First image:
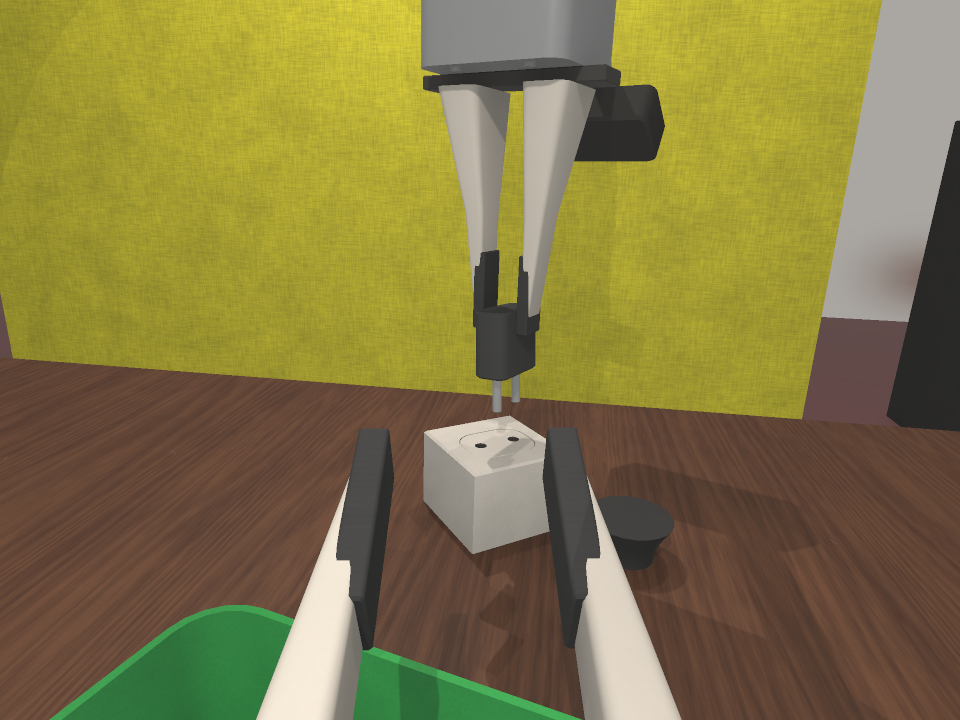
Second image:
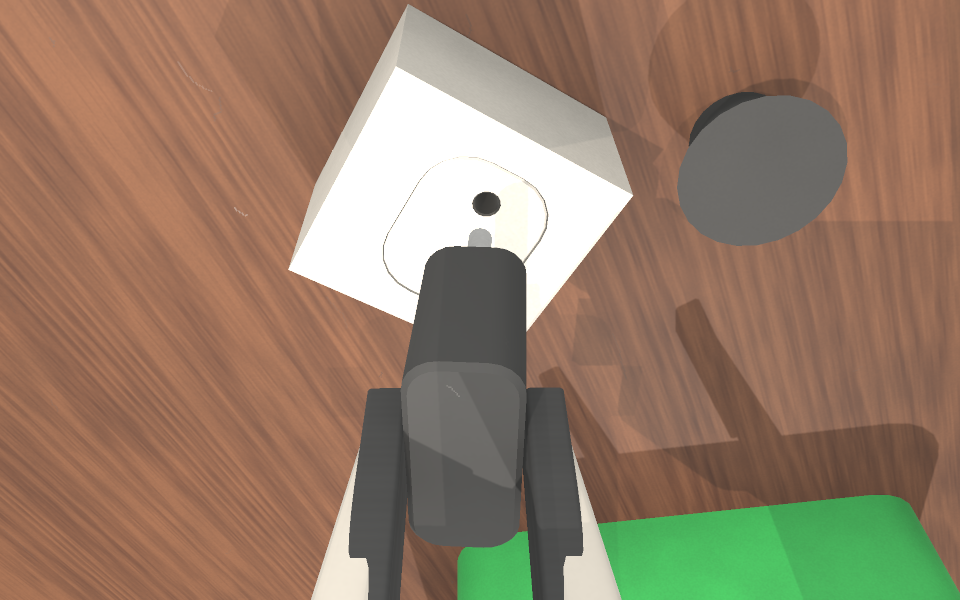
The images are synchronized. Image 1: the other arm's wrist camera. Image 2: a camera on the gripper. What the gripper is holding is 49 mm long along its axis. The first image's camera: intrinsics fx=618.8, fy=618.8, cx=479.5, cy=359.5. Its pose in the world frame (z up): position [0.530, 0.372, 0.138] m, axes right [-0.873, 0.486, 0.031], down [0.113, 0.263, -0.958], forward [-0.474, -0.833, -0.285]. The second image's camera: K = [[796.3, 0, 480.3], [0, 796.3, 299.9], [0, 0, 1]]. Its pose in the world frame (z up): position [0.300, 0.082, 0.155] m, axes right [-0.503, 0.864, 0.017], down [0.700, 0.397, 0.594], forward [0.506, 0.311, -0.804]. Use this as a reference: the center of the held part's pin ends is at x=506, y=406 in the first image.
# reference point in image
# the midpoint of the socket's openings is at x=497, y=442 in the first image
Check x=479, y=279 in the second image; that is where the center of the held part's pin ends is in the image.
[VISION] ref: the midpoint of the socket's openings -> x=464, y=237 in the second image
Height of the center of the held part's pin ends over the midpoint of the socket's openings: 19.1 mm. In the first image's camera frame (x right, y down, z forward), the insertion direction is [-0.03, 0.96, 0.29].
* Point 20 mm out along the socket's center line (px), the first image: x=498, y=405
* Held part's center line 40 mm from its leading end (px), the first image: x=506, y=327
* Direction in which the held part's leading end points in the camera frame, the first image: [0.01, 0.97, 0.22]
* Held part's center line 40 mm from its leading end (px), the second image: x=467, y=421
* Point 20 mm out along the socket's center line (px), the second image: x=464, y=292
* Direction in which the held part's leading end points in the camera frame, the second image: [0.05, -0.56, 0.82]
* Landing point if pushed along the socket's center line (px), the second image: x=478, y=228
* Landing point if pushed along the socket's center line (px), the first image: x=504, y=442

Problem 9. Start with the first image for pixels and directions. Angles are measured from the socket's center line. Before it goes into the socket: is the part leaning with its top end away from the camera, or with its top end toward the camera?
away

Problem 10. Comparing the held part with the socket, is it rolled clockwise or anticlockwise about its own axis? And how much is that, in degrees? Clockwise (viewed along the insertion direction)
Anticlockwise, 30 degrees

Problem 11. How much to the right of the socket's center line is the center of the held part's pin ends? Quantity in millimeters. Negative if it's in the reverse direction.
4
